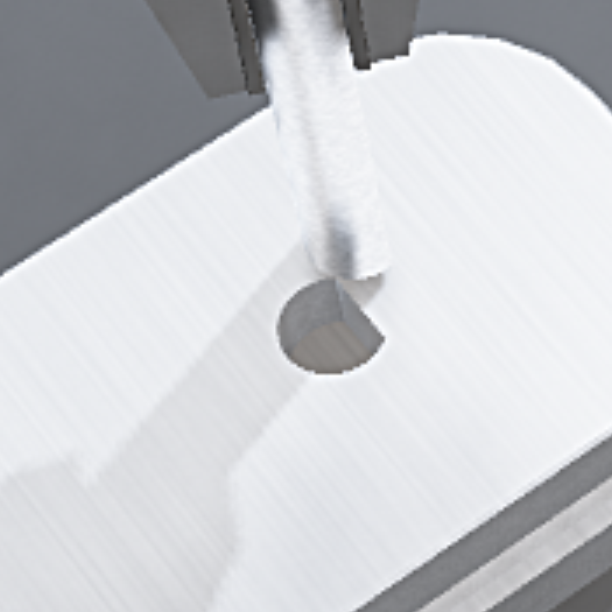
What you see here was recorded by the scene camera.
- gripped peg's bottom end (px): (355, 233)
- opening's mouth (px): (332, 326)
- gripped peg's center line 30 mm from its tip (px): (316, 50)
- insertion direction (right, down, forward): [0.01, 0.60, 0.80]
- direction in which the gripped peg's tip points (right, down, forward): [0.01, 0.57, 0.82]
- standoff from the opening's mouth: 1.8 mm
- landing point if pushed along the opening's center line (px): (357, 244)
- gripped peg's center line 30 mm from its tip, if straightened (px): (316, 38)
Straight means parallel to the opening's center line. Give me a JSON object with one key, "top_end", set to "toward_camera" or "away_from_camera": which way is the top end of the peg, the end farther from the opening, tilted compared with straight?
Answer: {"top_end": "toward_camera"}
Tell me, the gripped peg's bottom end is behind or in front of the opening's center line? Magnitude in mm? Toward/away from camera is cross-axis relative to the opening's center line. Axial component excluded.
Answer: behind, 7.5 mm
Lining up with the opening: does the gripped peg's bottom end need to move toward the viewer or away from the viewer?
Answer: toward
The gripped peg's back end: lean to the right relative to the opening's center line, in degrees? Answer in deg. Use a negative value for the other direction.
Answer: 0
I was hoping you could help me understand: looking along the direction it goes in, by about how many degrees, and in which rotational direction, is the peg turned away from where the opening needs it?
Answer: 24° clockwise
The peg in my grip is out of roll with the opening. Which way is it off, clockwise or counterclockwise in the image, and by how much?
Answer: Clockwise, by 24°.
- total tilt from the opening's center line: 2°
